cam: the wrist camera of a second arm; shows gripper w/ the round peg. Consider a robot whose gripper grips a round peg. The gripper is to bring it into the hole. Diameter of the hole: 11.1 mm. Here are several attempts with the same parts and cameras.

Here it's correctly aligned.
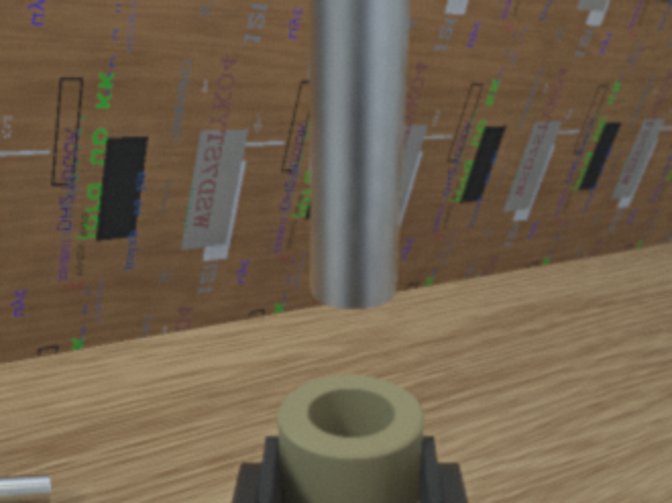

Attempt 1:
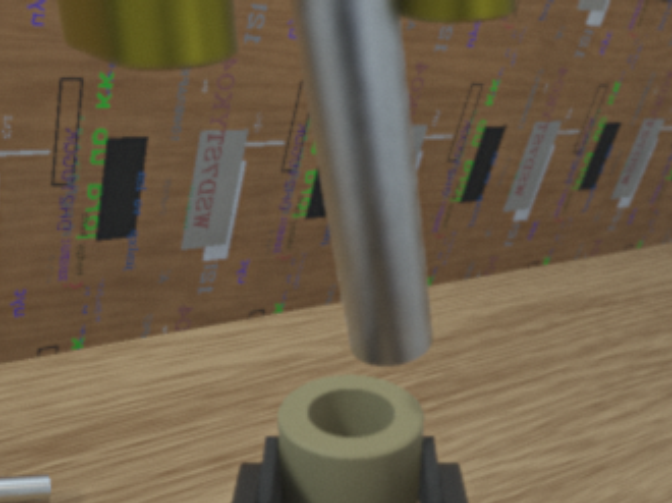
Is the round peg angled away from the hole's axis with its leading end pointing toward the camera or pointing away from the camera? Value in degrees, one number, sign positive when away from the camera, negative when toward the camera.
6.0

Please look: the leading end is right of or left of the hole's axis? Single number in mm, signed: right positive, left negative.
4.6

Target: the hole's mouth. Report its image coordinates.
[351, 412]

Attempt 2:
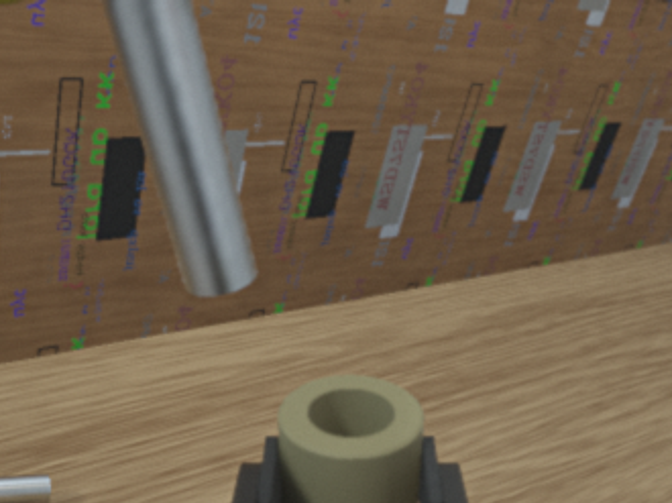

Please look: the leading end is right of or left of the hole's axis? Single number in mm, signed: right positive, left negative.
-16.3

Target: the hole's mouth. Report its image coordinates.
[351, 412]

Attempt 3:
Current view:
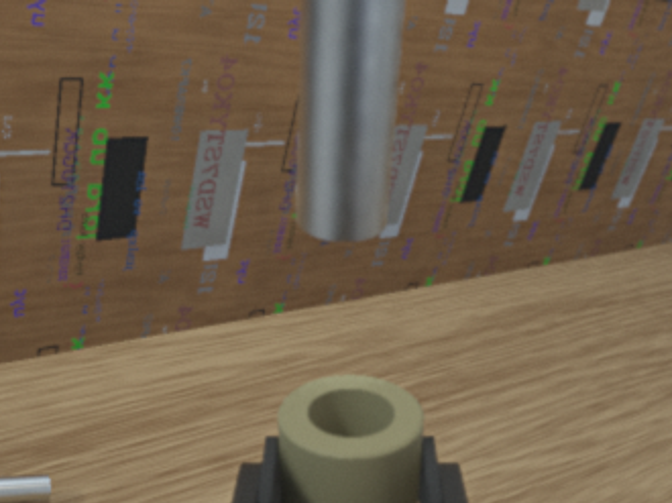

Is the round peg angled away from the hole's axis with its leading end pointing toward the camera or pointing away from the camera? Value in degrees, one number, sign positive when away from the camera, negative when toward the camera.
3.2

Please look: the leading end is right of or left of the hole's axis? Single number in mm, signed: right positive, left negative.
-1.5

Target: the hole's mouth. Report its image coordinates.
[351, 412]

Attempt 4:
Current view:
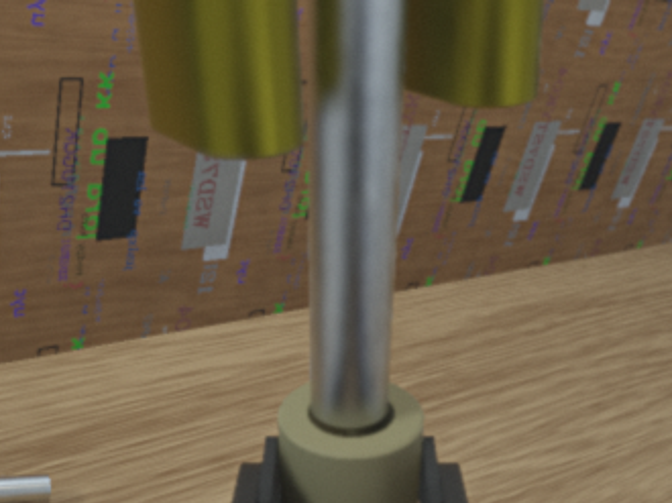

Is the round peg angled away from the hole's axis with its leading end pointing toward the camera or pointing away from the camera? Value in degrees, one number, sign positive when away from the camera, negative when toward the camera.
-0.1

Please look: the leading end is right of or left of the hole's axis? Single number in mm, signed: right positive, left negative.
-0.3

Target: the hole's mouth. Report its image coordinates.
[351, 412]

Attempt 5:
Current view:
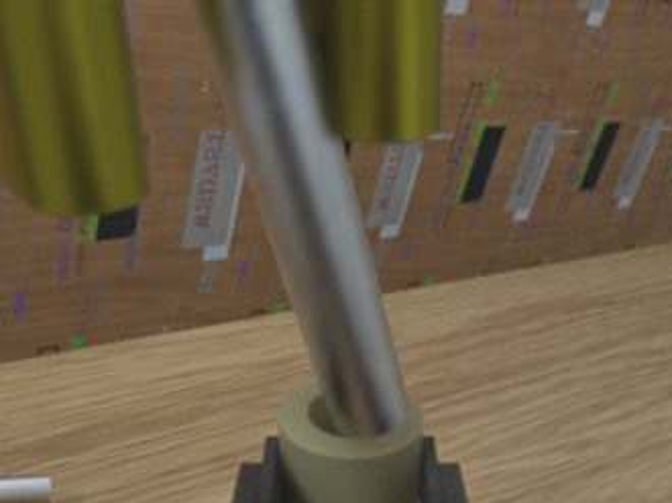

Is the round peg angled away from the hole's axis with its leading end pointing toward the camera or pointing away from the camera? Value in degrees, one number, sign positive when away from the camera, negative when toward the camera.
8.3

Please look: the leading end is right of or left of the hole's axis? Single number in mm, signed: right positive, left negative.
2.3

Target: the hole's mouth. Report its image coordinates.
[351, 412]

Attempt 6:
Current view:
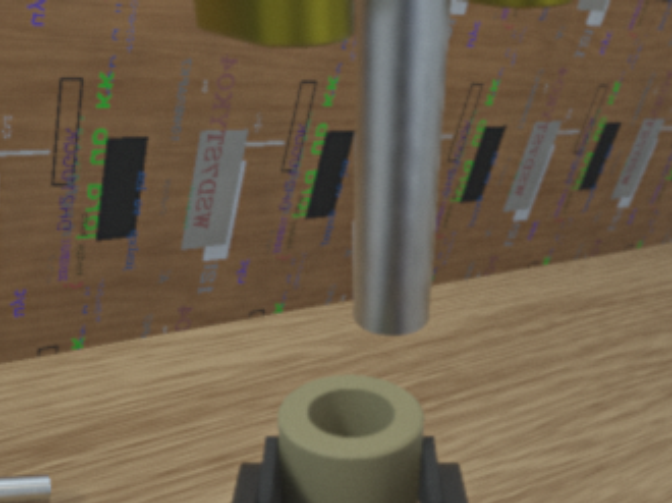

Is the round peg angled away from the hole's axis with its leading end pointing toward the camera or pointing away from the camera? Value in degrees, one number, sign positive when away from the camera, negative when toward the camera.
2.0

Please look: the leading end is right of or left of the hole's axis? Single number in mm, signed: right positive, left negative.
4.7

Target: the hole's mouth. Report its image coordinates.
[351, 412]

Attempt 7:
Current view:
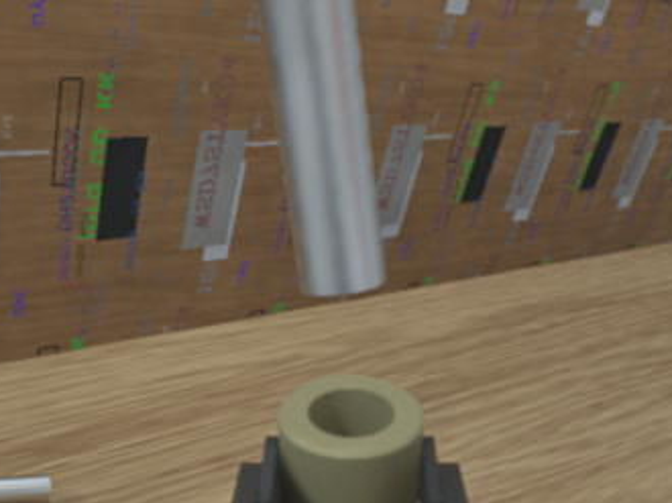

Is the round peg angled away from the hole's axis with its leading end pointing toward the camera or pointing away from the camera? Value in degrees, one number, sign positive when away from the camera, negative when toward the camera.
-15.4

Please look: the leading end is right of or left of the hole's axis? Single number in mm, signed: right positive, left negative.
-1.1

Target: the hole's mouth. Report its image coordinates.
[351, 412]
